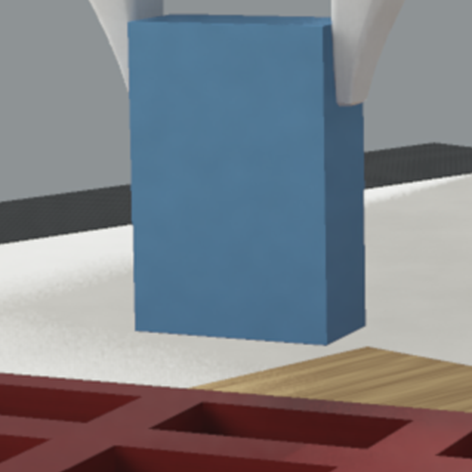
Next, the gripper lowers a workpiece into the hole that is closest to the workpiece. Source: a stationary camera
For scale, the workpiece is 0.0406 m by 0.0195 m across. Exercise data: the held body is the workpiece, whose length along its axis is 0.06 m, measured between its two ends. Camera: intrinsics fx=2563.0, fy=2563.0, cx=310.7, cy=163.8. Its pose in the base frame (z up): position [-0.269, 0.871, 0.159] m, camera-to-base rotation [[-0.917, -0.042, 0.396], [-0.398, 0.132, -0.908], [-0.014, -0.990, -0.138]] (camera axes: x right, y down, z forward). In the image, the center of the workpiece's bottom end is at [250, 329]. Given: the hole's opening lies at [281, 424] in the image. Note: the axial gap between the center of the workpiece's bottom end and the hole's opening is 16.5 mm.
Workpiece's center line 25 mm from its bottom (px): [248, 202]
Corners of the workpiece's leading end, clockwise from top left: [134, 331], [179, 313], [366, 326], [326, 346]
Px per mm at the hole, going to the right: 5.2
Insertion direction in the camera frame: [0.01, 0.99, 0.14]
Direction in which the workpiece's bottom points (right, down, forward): [0.01, 0.99, 0.14]
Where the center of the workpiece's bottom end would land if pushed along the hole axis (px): [252, 411]
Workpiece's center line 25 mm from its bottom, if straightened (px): [248, 202]

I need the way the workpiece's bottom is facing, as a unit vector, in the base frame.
[0.00, 0.00, -1.00]

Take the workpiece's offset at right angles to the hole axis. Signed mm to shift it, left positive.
-5.6 mm

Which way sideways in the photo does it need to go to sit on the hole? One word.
right

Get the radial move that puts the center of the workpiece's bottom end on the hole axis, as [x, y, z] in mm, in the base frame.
[-9.7, 7.5, 0.0]

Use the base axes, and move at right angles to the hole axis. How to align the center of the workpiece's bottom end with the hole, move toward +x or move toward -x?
-x

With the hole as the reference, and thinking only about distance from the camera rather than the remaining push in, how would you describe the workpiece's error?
Further from the camera than the target
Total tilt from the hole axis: 0 degrees
